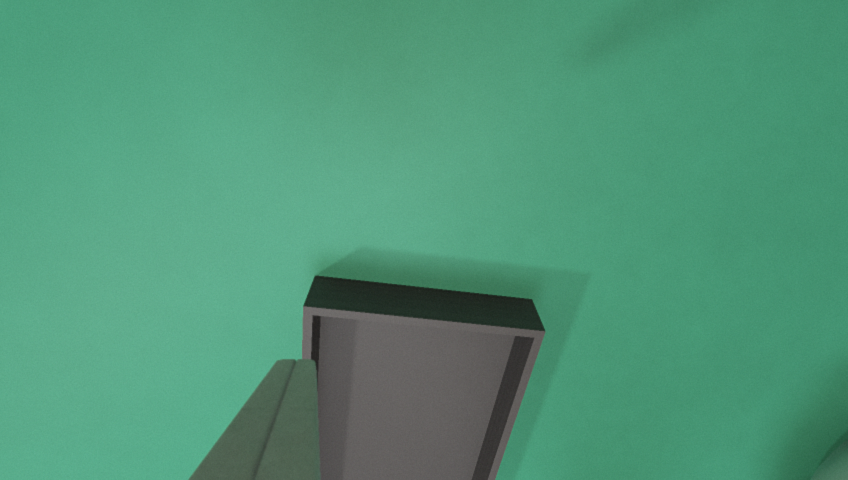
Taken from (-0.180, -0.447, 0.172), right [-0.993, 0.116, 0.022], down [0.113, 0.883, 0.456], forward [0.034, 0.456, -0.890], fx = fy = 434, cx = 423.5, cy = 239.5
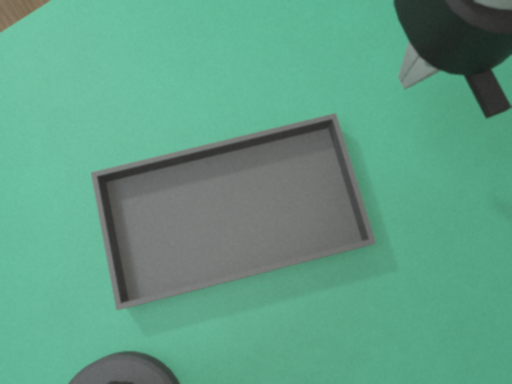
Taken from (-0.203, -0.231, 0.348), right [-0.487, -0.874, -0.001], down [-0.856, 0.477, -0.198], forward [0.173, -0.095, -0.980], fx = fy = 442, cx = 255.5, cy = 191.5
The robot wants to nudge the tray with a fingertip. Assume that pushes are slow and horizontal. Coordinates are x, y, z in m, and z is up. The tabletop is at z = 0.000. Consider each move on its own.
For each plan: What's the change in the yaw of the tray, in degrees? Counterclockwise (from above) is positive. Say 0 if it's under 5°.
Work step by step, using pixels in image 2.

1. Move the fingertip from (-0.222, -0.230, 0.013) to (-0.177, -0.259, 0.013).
Center of mass: (232, 210)
Path: (268, 305) to (271, 231)
Looking along the push, its line passes 0.031 m right of the center of mass.
Pushing on the right turns it counterclockwise.
Answer: 15

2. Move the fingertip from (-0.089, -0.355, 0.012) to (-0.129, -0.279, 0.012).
Center of mass: (232, 210)
Path: (320, 80) to (263, 166)
Looking along the push, its line passes 0.002 m left of the center of mass.
The fingertip meets that side 47° from head-on, so it slides along it, and the force ends up left of the center of mass.
That turns it clockwise.
Answer: -12
